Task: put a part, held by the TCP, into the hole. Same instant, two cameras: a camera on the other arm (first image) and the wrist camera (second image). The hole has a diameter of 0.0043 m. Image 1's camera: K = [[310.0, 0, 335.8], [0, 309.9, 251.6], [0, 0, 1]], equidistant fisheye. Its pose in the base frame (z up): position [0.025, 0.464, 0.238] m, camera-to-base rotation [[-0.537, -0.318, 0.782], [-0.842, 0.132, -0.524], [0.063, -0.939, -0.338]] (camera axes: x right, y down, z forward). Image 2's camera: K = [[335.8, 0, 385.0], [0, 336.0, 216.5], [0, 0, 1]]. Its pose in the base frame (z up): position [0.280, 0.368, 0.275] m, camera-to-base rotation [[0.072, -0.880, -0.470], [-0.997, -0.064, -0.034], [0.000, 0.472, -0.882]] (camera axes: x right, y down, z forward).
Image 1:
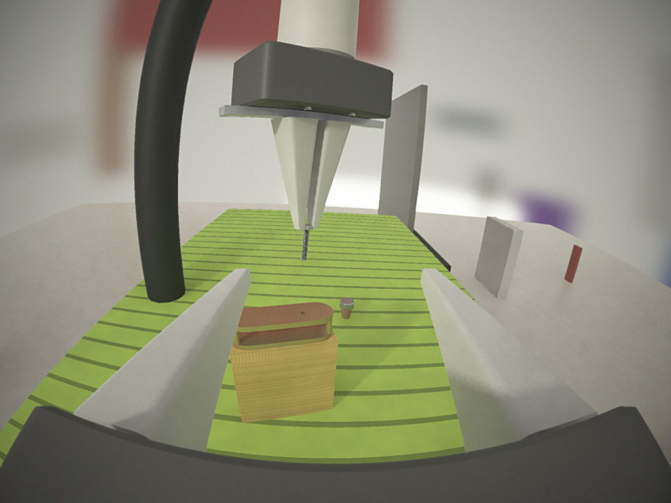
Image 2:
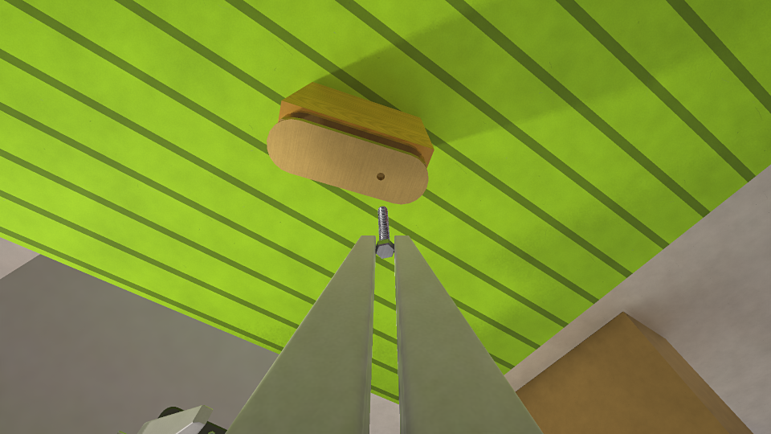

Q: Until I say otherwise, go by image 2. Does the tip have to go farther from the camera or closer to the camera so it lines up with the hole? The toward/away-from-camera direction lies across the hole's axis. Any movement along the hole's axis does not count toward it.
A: farther
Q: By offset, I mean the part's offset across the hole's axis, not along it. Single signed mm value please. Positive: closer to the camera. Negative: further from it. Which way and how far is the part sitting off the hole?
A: 3
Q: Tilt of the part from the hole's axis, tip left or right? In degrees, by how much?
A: left, 2 degrees
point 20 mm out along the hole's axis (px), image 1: [303, 290]
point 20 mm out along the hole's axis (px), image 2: [380, 191]
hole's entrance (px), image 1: [302, 312]
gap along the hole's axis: 44 mm
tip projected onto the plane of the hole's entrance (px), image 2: [383, 171]
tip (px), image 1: [303, 259]
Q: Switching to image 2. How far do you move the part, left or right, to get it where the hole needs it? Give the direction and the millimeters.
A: 1 mm left
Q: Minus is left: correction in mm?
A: -1 mm
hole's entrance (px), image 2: [380, 176]
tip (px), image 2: [382, 209]
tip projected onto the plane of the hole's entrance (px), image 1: [302, 310]
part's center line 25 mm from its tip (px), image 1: [307, 228]
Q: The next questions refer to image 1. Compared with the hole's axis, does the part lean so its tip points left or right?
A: left
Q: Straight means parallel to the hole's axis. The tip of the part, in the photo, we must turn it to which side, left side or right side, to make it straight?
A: right
